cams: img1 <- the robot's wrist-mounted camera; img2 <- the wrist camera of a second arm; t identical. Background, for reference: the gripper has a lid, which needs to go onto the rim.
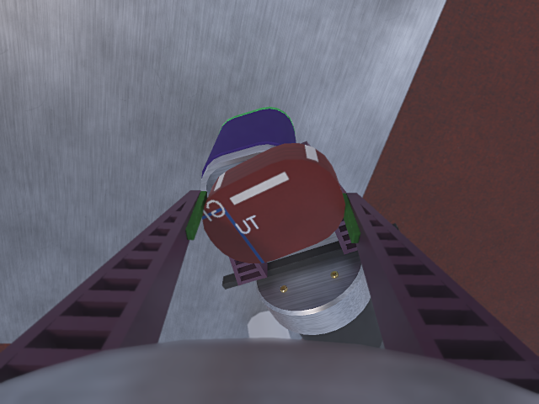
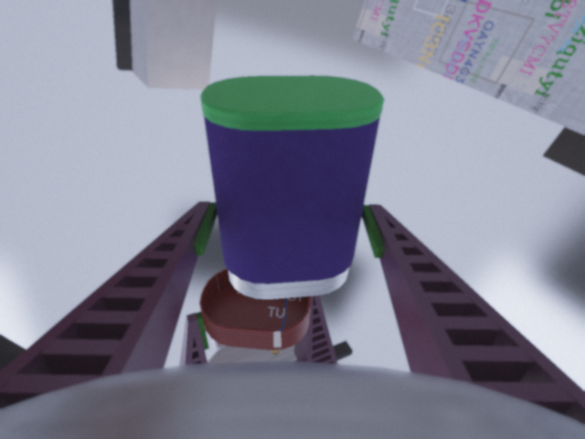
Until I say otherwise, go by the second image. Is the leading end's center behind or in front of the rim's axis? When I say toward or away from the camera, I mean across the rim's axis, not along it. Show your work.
The second image: leading end at (255, 295), rim at (288, 265)
The first image: leading end at (272, 196), rim at (249, 188)
Let g be the gap along the axis, d the offset away from the second image's camera, and s the offset to the right in the second image
s ≈ -13.8 mm
In the second image it looks 13.6 mm out along the axis: 0.72 g - 0.7 d - 0.05 s = 13.6
In the first image it looks 9.2 mm across the axis (right is positive): -0.49 d - 0.87 s = 9.2
Solving: g = 23.5 mm, d = 5.7 mm
So: Behind

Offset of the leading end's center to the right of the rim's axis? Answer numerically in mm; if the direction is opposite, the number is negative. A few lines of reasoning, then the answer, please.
Leading end at (255, 295), rim at (288, 265)
Gap along the axis ≈ 23.6 mm
Pushed straight on, it lands at (253, 256)
Its miss has a component of 34.8 px to the left
Scale that way ≈ 2.53 px/mm
Offset = 34.8 / 2.53 = 13.8 mm
So: -13.8

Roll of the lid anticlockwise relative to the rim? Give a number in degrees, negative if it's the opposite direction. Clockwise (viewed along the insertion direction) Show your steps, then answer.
Across its leading end, its midline runs from (201, 291) to (311, 300)
Matched to the rim, that would run from (199, 300) to (310, 290)
So it's rolled about 12° anticlockwise
So: +12

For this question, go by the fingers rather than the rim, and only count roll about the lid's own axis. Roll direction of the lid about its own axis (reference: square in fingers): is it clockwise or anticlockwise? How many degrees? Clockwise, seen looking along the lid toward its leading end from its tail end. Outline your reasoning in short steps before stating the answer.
Across its leading end, its midline runs from (201, 291) to (311, 300)
Square in the fingers, that would run from (200, 313) to (305, 279)
So it's rolled about 29° anticlockwise
So: Anticlockwise, 29 degrees

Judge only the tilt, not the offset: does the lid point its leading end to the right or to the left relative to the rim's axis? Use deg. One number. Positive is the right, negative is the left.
0
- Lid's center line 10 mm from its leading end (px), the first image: (272, 210)
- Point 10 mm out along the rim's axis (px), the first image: (248, 199)
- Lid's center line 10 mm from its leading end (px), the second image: (256, 309)
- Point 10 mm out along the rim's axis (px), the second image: (287, 283)
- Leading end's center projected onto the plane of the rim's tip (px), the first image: (273, 168)

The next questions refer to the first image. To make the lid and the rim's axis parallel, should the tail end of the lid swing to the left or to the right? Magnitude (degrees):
Right, 1 degree
